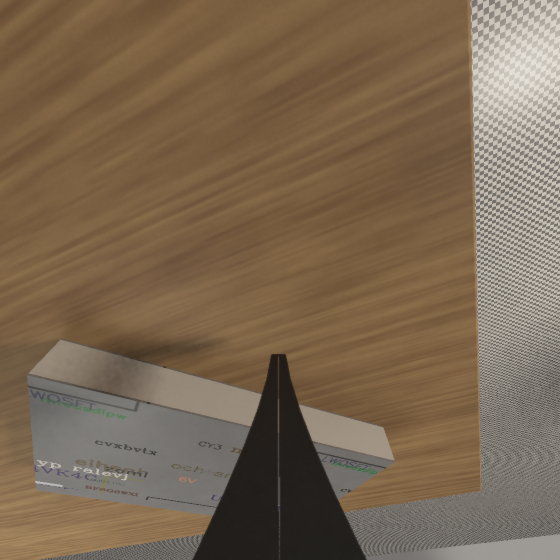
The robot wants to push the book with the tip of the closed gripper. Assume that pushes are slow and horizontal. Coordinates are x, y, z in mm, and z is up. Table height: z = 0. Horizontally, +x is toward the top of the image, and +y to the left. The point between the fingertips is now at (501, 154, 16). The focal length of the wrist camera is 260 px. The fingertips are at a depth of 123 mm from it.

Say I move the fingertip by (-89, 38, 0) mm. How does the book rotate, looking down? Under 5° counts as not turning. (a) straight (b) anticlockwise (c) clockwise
a

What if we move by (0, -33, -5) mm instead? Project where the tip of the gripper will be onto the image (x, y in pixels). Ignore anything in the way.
(345, 350)

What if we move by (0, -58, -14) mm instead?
(389, 336)

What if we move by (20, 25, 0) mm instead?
(221, 327)
